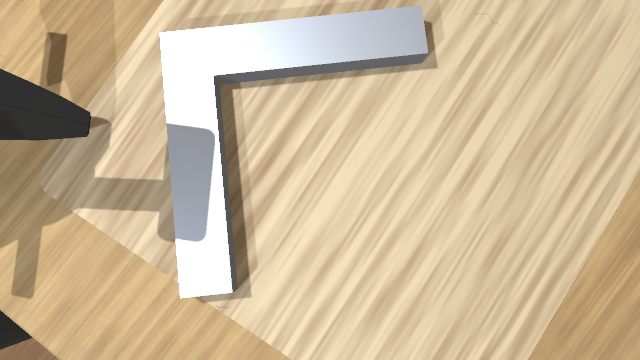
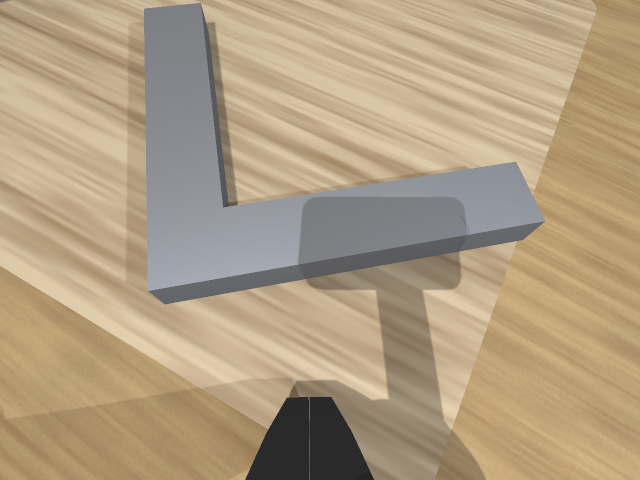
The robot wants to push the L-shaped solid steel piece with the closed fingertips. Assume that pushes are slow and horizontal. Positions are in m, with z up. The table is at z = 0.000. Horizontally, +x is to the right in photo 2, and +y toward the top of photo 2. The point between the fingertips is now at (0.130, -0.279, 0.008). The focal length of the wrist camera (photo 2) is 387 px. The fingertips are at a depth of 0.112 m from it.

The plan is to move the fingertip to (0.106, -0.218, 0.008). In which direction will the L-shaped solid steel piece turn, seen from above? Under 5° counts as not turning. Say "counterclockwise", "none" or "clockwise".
clockwise
